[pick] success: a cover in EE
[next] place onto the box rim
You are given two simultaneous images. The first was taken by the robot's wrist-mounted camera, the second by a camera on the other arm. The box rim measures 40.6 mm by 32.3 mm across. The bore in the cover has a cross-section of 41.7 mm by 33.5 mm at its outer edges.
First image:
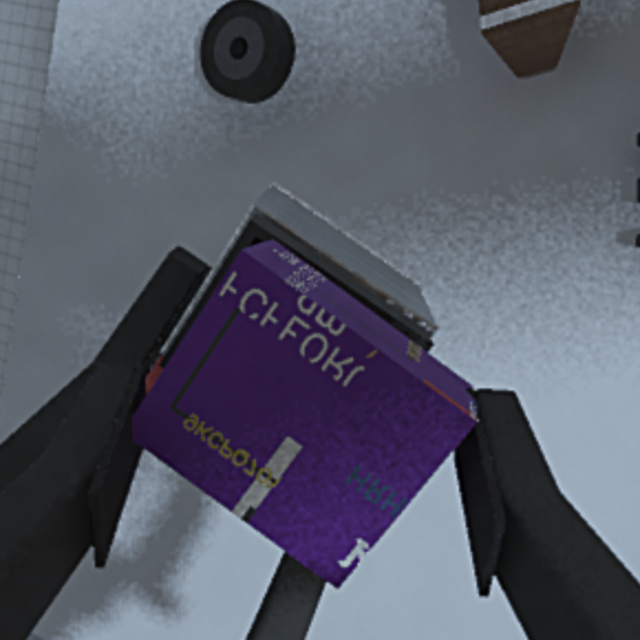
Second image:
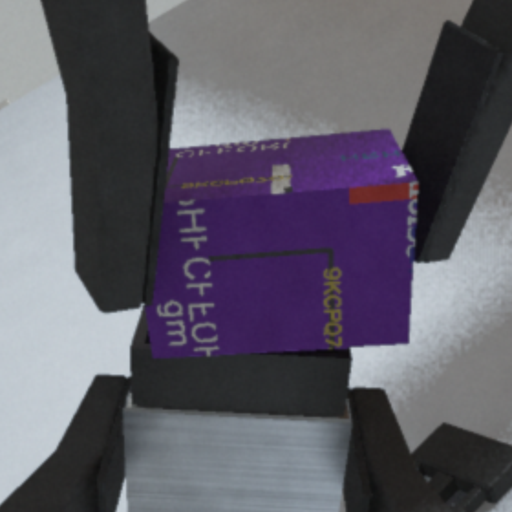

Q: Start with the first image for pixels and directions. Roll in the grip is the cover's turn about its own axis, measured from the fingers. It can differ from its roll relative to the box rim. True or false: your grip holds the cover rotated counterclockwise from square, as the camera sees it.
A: False
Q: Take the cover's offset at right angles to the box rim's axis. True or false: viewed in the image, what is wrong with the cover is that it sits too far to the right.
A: True
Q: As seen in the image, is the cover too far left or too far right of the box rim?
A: Too far right
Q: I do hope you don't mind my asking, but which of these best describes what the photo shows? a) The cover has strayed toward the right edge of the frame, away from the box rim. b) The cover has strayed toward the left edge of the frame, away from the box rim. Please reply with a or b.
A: a
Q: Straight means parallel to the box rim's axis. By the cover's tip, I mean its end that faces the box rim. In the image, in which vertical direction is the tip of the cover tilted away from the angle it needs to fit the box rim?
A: Down
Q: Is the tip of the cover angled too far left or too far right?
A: Too far right
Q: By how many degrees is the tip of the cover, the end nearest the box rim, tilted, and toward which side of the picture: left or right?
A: 6° to the right
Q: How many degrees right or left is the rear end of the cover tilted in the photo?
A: 6° left.
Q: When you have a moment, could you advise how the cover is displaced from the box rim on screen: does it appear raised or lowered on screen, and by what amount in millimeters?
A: Lowered, 6.1 mm
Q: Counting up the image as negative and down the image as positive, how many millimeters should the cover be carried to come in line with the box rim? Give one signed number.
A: -6.1 mm
